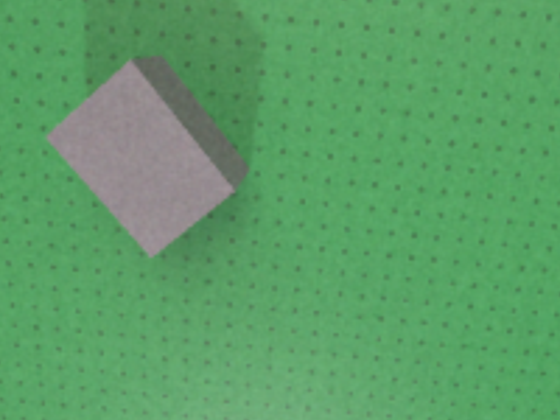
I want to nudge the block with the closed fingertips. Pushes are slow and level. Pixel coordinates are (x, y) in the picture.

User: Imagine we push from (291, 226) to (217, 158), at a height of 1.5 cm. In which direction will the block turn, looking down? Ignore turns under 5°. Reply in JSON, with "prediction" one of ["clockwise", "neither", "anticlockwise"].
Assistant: {"prediction": "anticlockwise"}
